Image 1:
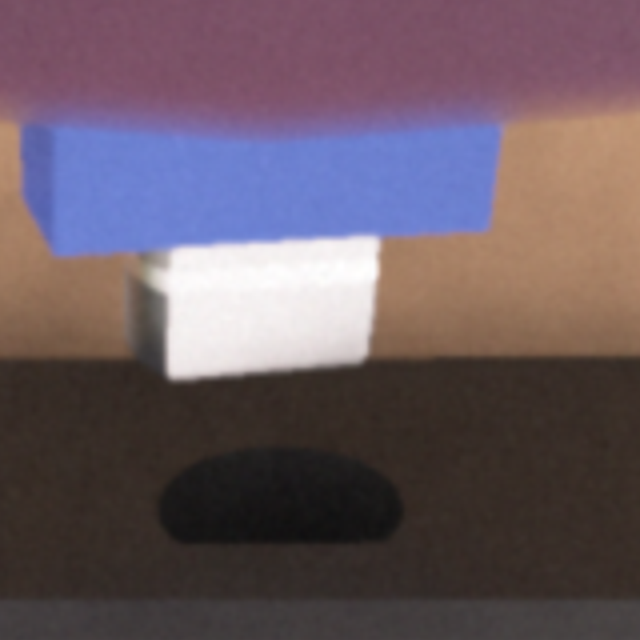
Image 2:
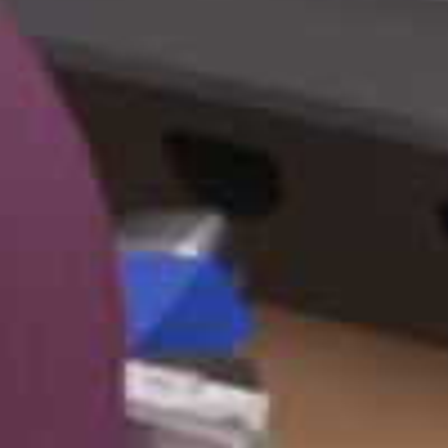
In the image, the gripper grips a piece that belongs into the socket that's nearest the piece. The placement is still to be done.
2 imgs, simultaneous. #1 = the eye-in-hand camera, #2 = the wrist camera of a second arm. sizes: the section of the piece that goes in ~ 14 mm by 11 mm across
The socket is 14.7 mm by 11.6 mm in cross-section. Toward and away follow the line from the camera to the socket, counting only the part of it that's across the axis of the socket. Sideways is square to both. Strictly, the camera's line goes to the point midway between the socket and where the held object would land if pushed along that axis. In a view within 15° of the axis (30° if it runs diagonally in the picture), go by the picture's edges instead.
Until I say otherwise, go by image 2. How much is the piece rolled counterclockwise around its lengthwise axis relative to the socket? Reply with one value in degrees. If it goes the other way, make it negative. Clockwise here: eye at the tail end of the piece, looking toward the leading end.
18
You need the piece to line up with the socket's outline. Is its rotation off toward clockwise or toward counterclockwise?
It's off toward counterclockwise.
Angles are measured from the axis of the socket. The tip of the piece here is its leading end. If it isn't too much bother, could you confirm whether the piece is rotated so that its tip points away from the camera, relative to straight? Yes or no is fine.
No
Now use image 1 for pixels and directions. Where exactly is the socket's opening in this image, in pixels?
(280, 504)
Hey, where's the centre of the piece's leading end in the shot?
(246, 342)
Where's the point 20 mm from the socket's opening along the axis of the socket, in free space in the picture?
(281, 182)
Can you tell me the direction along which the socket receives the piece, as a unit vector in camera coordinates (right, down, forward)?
[0.00, 0.89, 0.45]
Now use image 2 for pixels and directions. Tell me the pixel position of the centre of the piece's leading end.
(191, 239)
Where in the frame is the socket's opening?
(224, 167)
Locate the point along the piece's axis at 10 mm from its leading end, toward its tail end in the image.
(134, 302)
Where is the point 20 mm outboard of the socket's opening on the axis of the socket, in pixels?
(122, 292)
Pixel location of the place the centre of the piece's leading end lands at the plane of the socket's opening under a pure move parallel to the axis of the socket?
(242, 176)
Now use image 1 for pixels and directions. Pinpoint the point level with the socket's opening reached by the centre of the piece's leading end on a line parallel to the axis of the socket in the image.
(247, 498)
